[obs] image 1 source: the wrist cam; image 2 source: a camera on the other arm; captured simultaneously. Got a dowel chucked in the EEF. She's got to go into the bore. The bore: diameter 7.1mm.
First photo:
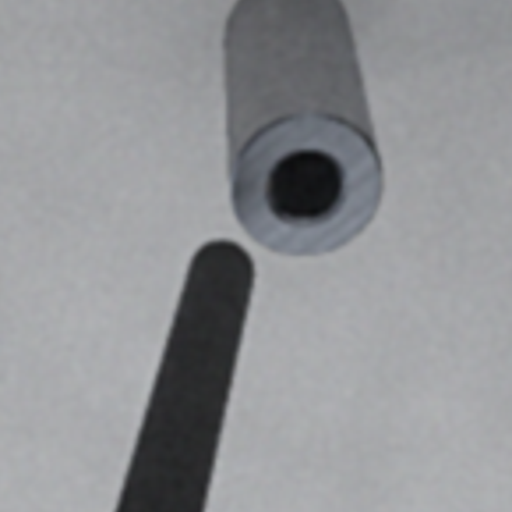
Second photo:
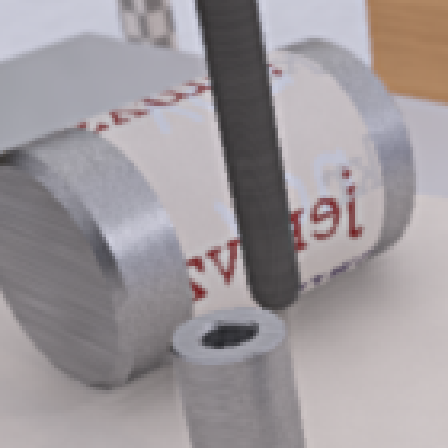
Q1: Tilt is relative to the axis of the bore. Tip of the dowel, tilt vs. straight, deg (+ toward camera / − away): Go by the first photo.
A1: -3.9°
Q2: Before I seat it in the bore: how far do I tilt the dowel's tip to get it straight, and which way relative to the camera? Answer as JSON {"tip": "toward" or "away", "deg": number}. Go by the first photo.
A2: {"tip": "toward", "deg": 3.9}
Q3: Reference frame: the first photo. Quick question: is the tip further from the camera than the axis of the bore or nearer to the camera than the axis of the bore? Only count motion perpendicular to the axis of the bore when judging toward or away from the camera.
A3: further
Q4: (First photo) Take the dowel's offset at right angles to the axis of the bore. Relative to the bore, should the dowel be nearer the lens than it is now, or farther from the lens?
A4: Nearer
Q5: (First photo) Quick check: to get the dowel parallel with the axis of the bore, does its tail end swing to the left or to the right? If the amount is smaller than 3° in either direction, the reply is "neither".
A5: right
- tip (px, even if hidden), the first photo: [225, 258]
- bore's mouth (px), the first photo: [306, 188]
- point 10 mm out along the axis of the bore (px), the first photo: [313, 239]
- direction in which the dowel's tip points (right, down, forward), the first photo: [0.14, -0.63, 0.77]
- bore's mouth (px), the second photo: [227, 332]
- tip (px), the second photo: [278, 306]
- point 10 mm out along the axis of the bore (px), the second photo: [213, 258]
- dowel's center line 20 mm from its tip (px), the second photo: [252, 153]
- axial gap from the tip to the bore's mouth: 5 mm
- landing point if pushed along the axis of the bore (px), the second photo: [284, 346]
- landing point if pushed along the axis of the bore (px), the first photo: [224, 231]
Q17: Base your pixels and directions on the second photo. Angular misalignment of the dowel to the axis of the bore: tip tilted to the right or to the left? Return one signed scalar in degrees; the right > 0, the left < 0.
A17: 0.6
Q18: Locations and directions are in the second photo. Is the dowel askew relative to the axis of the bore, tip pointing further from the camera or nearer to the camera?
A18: further
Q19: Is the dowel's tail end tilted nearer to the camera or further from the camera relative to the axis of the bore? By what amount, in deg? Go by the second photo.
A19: 8.3° nearer
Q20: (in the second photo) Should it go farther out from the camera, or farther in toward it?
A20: Farther out from the camera, 6 mm.
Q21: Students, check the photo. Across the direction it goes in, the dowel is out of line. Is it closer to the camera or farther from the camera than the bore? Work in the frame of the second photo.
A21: Closer
